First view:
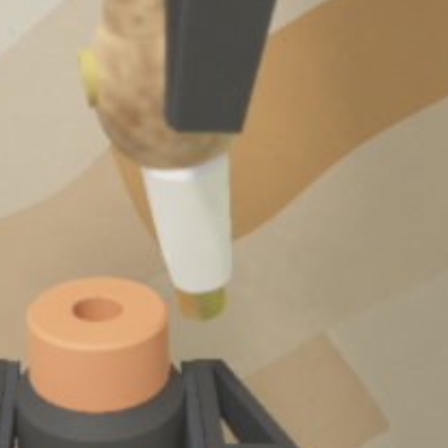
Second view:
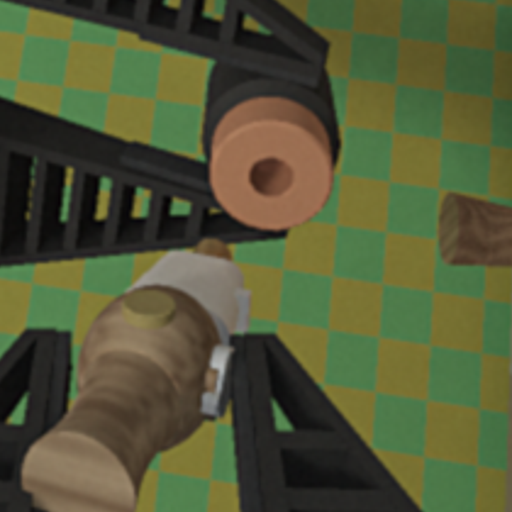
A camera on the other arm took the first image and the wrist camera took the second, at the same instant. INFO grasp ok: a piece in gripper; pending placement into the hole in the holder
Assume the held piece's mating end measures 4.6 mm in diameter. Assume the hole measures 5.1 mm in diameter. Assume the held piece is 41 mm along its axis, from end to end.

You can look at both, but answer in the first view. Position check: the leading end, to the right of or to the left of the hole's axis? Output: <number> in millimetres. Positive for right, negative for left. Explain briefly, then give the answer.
Leading end at (201, 304), hole at (97, 308)
Gap along the axis ≈ 2.8 mm
Pushed straight in, it lands at (202, 332)
Its miss has a component of 104.0 px right
Scale that way ≈ 10.24 px/mm
Offset = 104.0 / 10.24 = 10.2 mm
Final answer: 10.2
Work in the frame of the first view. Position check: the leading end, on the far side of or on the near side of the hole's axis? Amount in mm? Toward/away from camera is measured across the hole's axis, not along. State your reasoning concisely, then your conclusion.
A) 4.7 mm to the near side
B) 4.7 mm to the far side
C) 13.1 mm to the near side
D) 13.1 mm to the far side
The first view: leading end at (201, 304), hole at (97, 308)
The second view: leading end at (213, 256), hole at (271, 178)
Let g be the gap along the axis, d the offset away from the first view's camera, and s the offset to the right in the first view
s ≈ 10.2 mm
In the first view it looks 0.0 mm out along the axis: 0.88 g + 0.47 d - 0.03 s = 0.0
In the second view it looks -7.0 mm across the axis (right is positive): 0.97 d - 0.24 s = -7.0
Solving: g = 2.9 mm, d = -4.7 mm
Final answer: A
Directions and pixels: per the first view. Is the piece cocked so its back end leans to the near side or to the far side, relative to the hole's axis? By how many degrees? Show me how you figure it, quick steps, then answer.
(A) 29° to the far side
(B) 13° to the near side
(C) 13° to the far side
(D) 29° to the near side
If it were straight, the piece would be seen about 62° from end-on
It's seen about 49° from end-on
Its back end leans 62 - 49 = 13° to the near side, so its leading end points to the far side
Final answer: B
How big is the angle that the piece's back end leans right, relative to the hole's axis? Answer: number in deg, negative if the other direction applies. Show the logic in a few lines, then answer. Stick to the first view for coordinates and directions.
Leading end at (201, 304)
20 mm back along its center line: (173, 118)
If it were straight, that would be at (199, 96)
The difference has a component of 28.9 px left
At about 11.41 px/mm, that's 28.9 / 11.41 = 2.5 mm
Its back end leans asin(2.5 / 20) = 7° that way, so its leading end points right
Final answer: -7
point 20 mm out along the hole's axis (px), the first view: (91, 114)
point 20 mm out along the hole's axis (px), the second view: (275, 287)
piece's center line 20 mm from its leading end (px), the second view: (162, 344)
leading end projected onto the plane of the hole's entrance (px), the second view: (214, 242)
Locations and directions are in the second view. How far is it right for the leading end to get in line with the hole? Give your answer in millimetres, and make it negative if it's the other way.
6.5
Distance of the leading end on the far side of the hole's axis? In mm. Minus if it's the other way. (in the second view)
9.1
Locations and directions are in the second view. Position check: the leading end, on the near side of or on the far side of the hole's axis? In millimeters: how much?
9.1 mm to the far side
